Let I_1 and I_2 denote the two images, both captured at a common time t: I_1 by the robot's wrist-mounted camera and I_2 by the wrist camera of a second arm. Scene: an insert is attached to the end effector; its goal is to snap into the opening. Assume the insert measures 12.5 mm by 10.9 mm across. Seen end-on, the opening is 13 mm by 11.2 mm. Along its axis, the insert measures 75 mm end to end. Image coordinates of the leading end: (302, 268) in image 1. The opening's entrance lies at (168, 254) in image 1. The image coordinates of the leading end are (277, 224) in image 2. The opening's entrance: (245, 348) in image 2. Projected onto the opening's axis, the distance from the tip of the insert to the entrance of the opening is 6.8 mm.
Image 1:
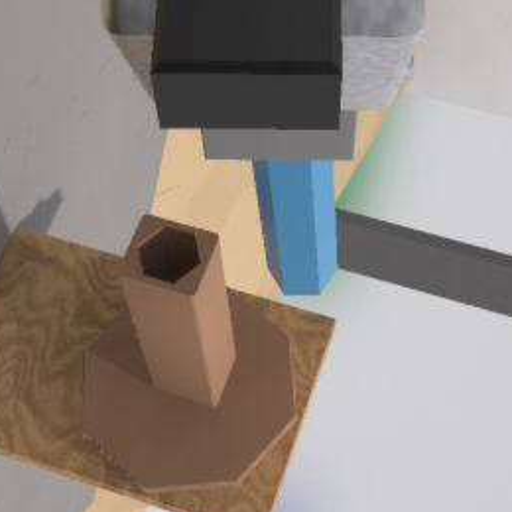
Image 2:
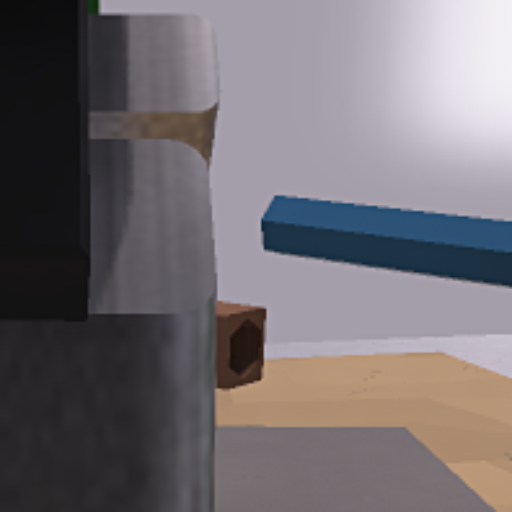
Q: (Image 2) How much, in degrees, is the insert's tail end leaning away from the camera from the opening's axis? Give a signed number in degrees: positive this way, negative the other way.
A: 0
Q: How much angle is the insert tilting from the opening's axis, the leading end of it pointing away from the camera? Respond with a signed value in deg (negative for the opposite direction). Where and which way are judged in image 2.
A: 0
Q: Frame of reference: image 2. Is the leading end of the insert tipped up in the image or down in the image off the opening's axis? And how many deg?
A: Up, 2 deg
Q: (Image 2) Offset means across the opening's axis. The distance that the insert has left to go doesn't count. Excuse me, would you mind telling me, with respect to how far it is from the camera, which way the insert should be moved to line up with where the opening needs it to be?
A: Farther from the camera
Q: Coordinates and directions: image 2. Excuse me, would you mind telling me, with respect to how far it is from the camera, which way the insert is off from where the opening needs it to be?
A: Too near the camera
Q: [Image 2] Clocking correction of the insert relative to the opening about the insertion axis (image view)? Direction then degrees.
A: CW 17 deg
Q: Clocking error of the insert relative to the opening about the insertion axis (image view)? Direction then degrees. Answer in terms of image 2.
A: CCW 17 deg
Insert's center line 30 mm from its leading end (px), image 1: (293, 176)
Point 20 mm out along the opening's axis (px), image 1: (156, 198)
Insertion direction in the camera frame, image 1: [0.04, 0.51, 0.86]
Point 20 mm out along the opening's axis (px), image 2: (331, 362)
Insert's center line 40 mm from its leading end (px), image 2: (473, 250)
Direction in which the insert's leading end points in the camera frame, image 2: [-0.71, -0.22, 0.67]
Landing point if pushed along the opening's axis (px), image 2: (248, 222)
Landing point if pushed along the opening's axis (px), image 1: (302, 285)
